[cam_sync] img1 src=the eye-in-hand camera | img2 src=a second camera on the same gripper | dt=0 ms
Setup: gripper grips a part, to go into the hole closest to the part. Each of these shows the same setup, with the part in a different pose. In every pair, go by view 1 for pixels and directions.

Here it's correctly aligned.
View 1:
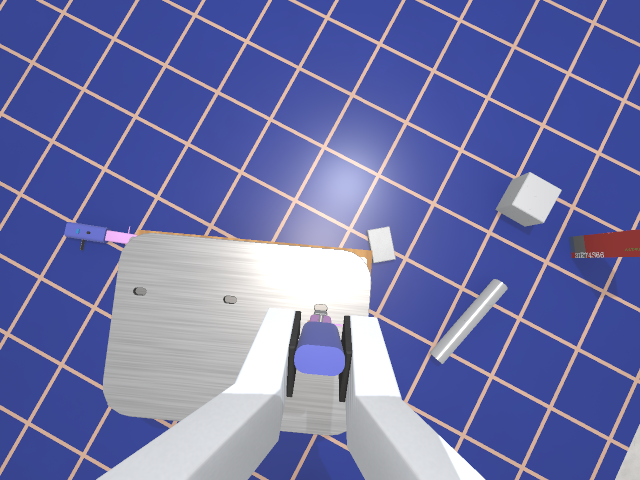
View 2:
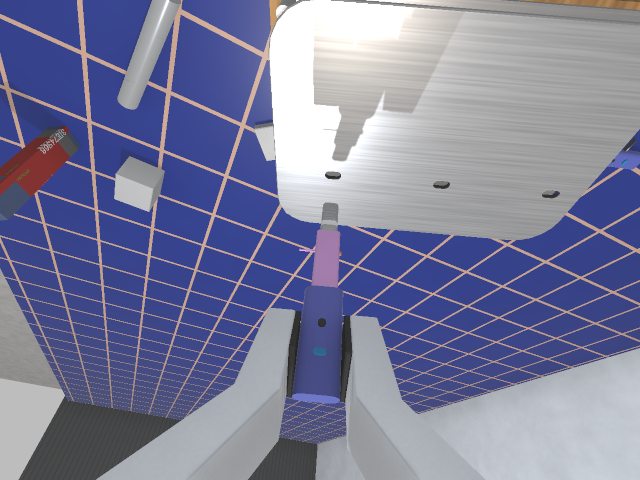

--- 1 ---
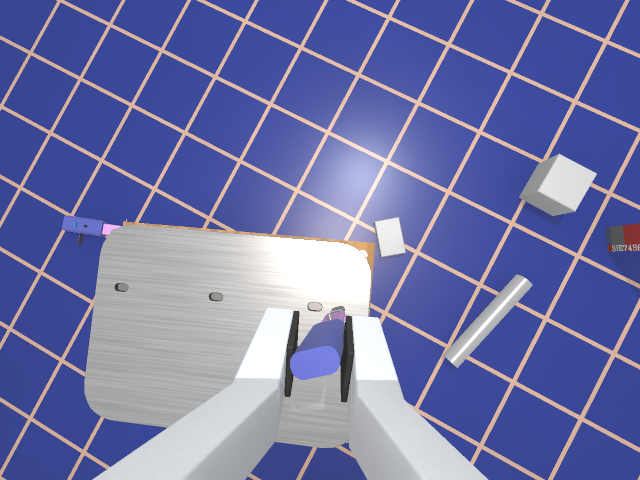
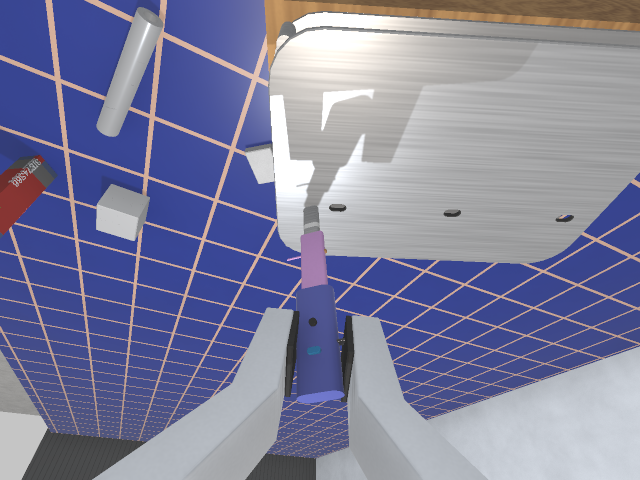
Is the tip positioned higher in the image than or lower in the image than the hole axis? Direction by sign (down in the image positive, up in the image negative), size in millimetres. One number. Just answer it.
+1
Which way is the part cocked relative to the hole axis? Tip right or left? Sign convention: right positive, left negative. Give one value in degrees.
+4
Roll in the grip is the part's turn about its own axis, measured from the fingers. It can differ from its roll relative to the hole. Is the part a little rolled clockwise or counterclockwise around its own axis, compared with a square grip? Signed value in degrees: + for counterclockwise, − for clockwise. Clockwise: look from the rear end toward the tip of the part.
+20
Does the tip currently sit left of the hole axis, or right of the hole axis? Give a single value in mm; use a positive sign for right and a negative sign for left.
+12
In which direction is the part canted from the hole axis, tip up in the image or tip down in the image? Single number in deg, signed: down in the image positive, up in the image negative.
-1
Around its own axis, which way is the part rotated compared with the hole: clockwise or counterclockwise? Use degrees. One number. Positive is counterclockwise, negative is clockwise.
+20
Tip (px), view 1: (338, 310)
